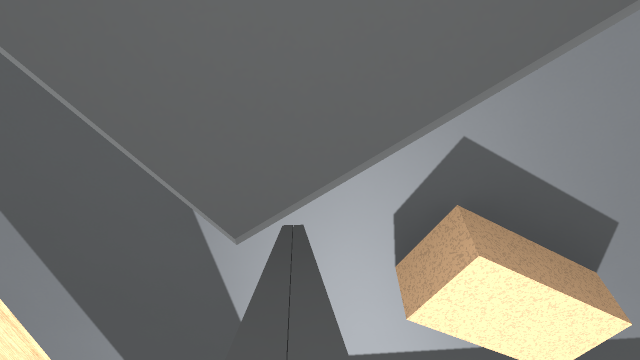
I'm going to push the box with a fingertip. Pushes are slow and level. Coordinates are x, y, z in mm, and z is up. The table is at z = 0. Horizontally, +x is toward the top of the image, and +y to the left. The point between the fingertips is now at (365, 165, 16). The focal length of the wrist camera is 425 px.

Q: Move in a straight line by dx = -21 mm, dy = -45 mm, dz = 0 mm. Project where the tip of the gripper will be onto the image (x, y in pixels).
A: (448, 287)

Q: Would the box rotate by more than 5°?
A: No
